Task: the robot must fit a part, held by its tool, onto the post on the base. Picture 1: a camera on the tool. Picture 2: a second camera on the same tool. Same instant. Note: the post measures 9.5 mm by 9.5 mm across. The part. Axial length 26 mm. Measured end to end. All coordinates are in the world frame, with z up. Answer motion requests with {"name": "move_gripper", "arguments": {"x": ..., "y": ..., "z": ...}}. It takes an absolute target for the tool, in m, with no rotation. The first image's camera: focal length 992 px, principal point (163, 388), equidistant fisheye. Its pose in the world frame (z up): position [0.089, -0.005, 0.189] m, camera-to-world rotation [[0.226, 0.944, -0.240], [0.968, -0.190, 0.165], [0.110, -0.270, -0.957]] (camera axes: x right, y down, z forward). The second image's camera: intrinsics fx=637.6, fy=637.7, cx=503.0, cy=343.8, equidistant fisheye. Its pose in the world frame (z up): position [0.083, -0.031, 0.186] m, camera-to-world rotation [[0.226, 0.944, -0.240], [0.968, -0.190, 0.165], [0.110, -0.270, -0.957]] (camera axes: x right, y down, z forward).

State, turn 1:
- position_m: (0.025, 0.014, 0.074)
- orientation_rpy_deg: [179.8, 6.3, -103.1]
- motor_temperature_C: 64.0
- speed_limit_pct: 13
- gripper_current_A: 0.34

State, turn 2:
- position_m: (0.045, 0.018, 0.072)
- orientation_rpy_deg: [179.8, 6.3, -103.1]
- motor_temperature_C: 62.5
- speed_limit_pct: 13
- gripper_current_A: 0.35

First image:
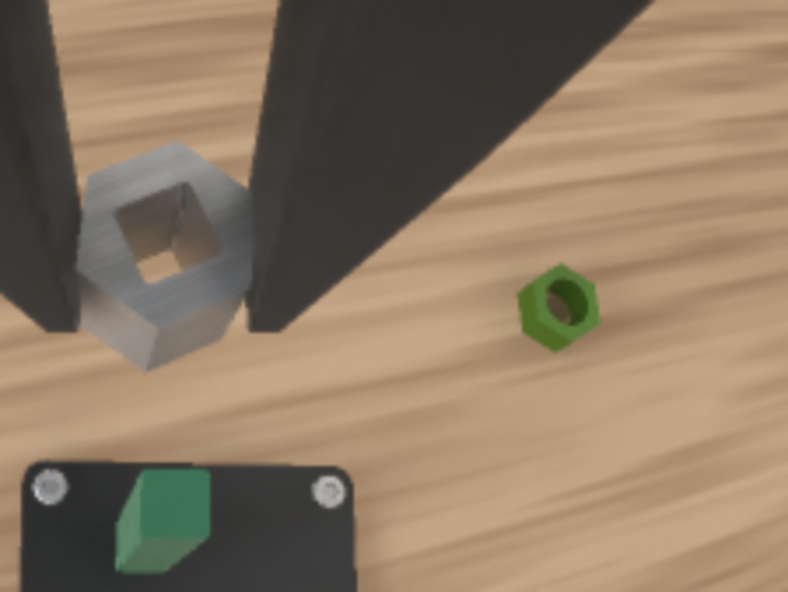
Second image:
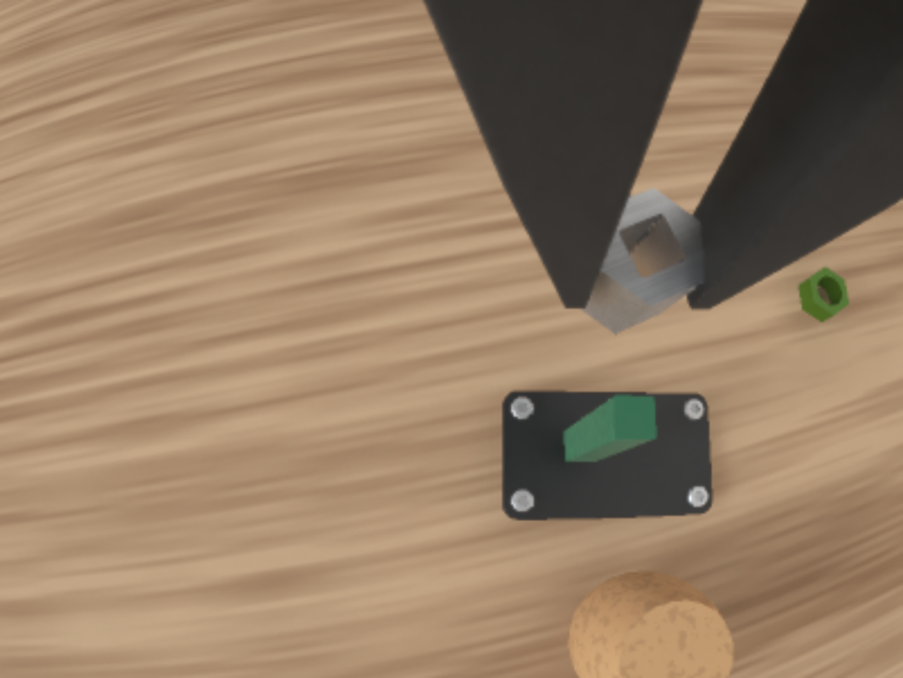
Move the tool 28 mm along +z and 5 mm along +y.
{"name": "move_gripper", "arguments": {"x": 0.045, "y": 0.023, "z": 0.100}}
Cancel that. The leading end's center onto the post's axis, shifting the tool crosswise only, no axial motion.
{"name": "move_gripper", "arguments": {"x": 0.074, "y": 0.015, "z": 0.072}}
